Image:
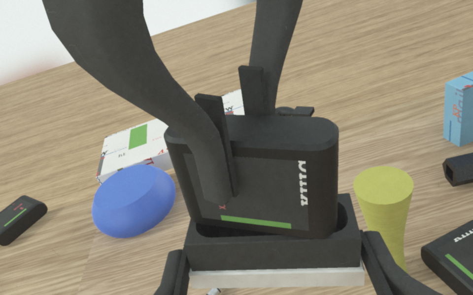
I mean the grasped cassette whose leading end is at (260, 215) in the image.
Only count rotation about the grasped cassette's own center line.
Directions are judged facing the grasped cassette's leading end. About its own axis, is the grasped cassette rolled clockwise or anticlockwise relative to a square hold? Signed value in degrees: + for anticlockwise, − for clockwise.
-16.1

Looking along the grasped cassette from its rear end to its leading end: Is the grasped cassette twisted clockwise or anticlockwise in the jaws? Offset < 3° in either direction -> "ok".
Anticlockwise

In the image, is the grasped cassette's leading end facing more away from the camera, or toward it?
Away
